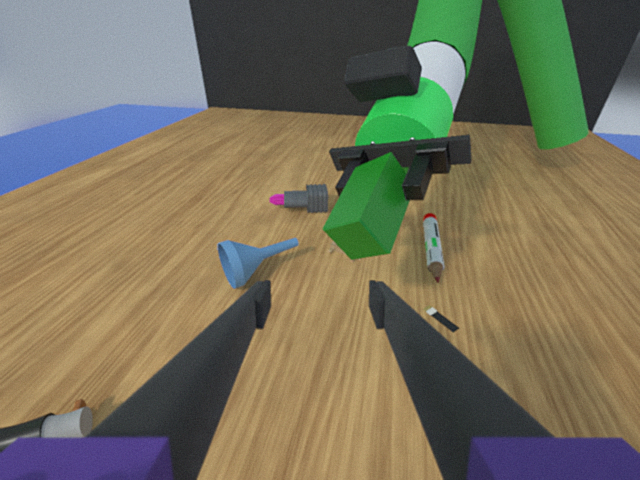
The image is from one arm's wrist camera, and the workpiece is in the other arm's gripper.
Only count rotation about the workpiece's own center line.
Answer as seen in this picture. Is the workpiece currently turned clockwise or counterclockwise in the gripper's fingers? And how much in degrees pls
Counterclockwise, 20°

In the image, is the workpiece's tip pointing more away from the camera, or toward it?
Toward
